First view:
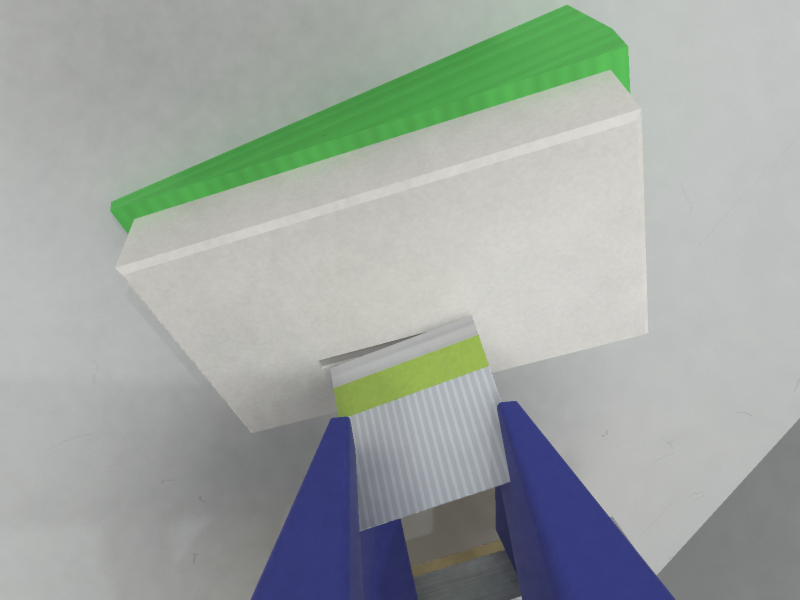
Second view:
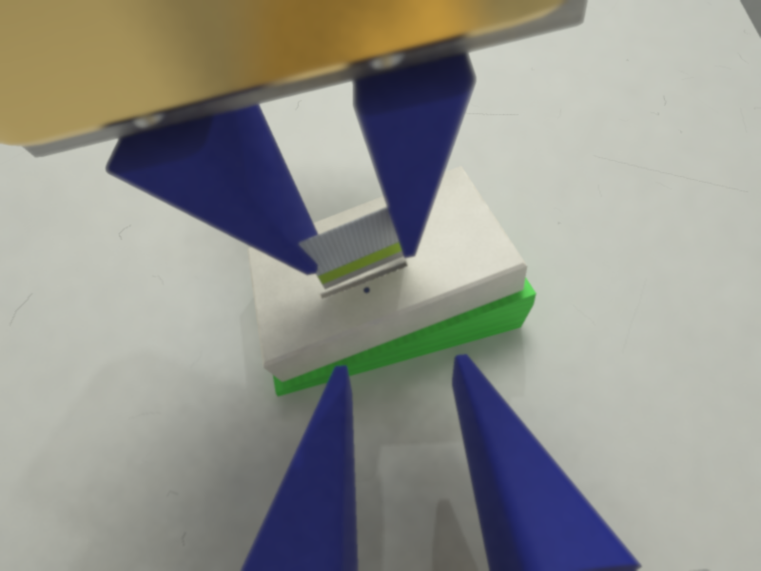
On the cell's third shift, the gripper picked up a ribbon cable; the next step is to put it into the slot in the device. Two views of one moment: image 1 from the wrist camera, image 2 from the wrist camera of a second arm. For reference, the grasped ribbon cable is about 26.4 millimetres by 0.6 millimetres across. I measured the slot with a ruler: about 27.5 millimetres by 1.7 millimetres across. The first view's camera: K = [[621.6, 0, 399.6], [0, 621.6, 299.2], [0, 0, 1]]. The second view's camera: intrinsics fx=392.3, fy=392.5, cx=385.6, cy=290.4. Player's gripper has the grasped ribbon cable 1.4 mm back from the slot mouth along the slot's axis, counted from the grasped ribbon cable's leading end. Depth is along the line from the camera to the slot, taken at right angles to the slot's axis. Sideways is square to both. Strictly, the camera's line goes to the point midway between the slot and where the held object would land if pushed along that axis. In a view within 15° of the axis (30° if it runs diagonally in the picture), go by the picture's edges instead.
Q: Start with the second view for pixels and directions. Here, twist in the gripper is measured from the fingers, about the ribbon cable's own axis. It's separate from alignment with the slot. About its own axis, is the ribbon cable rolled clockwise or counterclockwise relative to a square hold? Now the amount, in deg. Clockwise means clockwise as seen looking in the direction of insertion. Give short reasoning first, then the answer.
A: Across its leading end, its midline runs from [326, 288] to [404, 254]
Square in the fingers, that would run from [323, 276] to [408, 266]
So it's rolled about 18° counterclockwise
=> counterclockwise, 18°
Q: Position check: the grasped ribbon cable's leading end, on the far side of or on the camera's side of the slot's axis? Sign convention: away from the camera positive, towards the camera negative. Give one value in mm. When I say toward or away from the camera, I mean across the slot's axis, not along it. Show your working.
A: The second view: leading end at [365, 271], slot at [363, 280]
The first view: leading end at [400, 343], slot at [393, 345]
Let g be the gap along the axis, d the offset away from the second view's camera, and s the offset to the right in the second view
s ≈ 1.7 mm
In the second view it looks 2.0 mm out along the axis: 0.59 g + 0.81 d - 0.01 s = 2.0
In the first view it looks -0.3 mm out along the axis: 0.74 g - 0.64 d - 0.21 s = -0.3
Solving: g = 1.4 mm, d = 1.5 mm
=> 1.5
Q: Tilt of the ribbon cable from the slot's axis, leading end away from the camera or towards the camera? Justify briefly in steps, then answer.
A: If it were straight, the ribbon cable would be seen about 37° from end-on
It's seen about 25° from end-on
Its rear end leans 37 - 25 = 12° towards the camera, so its leading end points away from the camera
=> away
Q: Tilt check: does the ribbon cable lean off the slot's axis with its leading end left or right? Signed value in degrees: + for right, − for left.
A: -3
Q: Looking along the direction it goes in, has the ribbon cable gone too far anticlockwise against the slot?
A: Yes
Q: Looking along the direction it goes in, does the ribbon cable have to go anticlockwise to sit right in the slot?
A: No
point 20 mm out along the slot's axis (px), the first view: [402, 441]
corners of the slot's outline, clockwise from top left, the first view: [318, 361], [468, 322], [470, 328], [322, 367]
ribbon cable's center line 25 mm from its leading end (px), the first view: [435, 482]
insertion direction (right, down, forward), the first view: [-0.08, -0.68, 0.73]
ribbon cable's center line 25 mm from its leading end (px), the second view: [353, 229]
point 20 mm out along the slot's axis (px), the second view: [343, 238]
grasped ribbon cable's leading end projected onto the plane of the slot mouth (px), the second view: [367, 274]
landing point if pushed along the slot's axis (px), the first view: [399, 337]
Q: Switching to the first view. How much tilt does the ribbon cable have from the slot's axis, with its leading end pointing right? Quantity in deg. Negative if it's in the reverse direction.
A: -7
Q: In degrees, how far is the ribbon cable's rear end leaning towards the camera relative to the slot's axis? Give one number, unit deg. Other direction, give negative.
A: -11
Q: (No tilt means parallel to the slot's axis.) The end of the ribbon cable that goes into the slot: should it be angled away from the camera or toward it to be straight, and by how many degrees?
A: Away from the camera, 11°
